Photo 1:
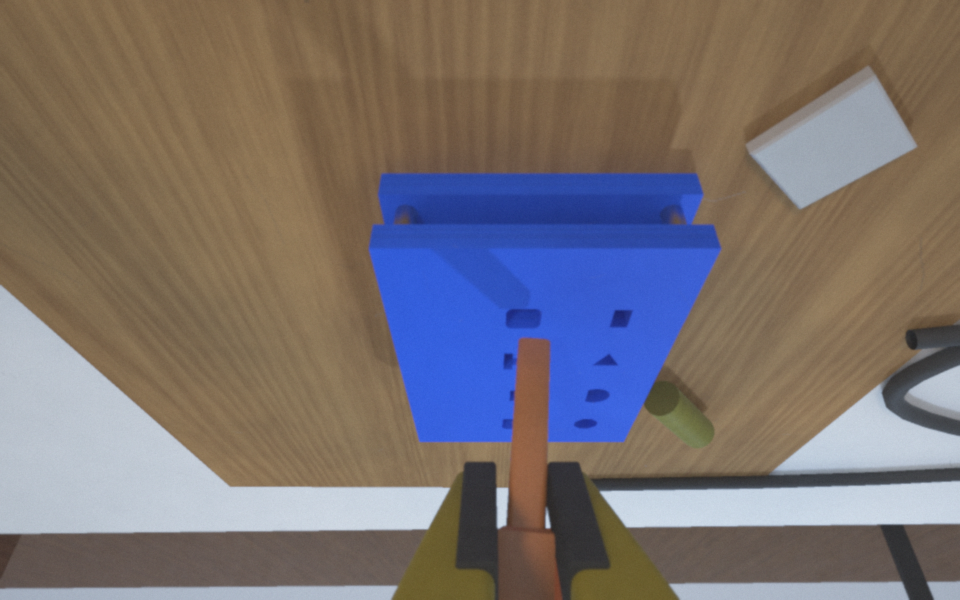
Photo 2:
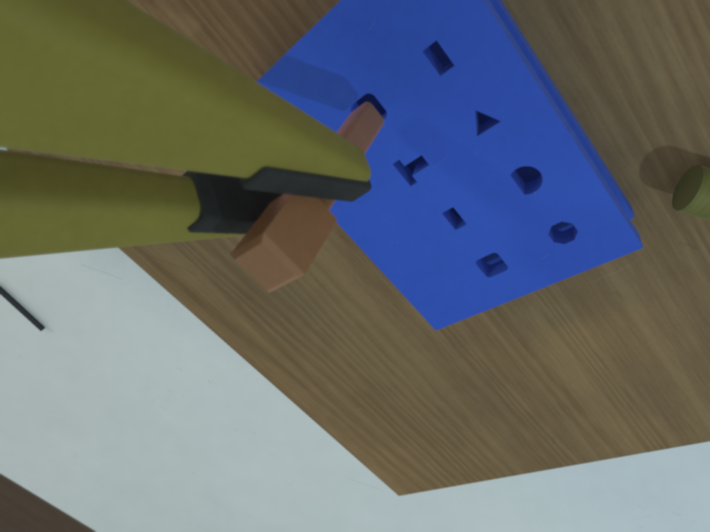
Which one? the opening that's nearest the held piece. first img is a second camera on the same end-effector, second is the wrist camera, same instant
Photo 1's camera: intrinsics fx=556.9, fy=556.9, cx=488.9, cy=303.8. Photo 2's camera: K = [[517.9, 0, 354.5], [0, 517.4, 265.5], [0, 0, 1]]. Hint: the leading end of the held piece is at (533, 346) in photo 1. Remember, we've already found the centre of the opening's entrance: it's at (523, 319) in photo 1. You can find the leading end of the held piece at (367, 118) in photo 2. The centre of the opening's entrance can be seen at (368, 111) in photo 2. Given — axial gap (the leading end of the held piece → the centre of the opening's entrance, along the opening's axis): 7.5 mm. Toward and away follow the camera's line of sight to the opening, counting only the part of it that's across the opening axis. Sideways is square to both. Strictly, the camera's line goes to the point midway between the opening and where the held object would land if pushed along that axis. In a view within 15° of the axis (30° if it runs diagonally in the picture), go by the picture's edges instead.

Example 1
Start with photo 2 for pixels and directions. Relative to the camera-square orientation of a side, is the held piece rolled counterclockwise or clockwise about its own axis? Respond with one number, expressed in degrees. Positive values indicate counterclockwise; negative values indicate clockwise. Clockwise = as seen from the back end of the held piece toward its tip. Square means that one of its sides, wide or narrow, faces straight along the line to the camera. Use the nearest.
-17
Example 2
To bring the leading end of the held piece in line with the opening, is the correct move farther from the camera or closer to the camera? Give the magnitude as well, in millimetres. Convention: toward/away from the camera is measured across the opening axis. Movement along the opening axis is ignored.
Farther, 2.0 mm
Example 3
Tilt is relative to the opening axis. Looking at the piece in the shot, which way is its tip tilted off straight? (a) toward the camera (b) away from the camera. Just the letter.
a
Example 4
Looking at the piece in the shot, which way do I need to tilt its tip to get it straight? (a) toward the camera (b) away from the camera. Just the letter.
b
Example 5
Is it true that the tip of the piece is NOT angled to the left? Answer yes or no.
yes
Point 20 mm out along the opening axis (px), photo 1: (526, 396)
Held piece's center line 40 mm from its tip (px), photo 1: (525, 529)
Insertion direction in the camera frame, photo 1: [0.00, -0.81, 0.59]
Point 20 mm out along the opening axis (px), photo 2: (348, 144)
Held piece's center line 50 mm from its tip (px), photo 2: (285, 236)
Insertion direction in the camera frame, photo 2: [0.25, -0.61, 0.75]
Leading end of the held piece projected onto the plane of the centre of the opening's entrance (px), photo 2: (374, 107)
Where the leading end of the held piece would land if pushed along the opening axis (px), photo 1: (532, 318)
